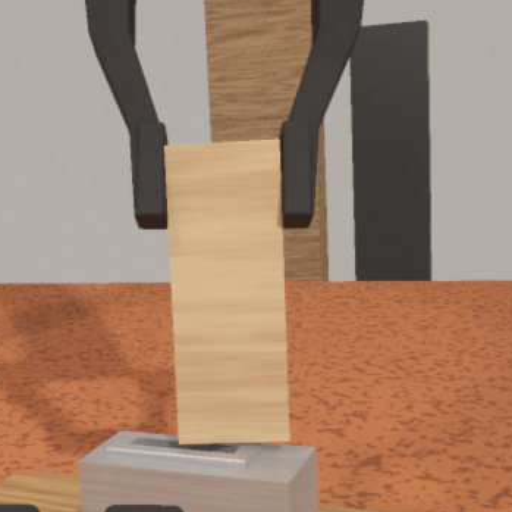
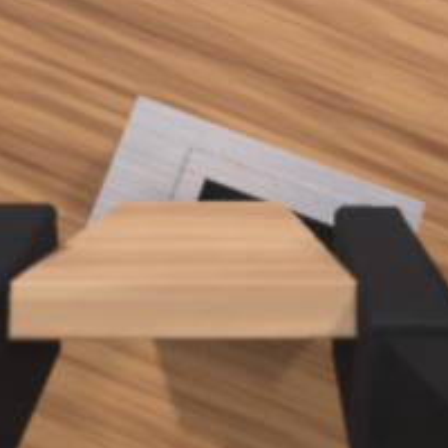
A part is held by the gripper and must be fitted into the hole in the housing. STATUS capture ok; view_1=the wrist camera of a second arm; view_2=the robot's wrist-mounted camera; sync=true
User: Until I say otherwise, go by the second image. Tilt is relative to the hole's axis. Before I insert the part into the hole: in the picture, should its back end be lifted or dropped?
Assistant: Lifted
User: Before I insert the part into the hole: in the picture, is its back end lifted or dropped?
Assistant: Dropped
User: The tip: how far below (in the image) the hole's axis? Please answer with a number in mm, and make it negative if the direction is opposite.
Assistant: -1.7
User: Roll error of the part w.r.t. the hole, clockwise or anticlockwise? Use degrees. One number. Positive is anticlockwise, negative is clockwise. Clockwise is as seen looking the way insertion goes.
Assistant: 20
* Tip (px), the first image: [233, 440]
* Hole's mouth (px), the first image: [183, 445]
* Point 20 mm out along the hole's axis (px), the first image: [180, 382]
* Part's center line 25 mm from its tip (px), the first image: [230, 360]
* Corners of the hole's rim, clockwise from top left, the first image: [128, 444], [136, 437], [240, 446], [233, 453]
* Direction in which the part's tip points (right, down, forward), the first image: [0.05, 0.99, 0.12]
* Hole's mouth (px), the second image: [276, 221]
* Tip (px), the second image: [203, 214]
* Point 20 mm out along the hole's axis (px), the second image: [284, 228]
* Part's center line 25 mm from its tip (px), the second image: [200, 228]
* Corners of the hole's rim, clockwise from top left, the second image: [205, 177], [358, 235], [348, 265], [194, 207]
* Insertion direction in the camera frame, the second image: [-0.04, 0.18, 0.98]
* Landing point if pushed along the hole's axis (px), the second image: [203, 213]
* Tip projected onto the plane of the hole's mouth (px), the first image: [234, 445]
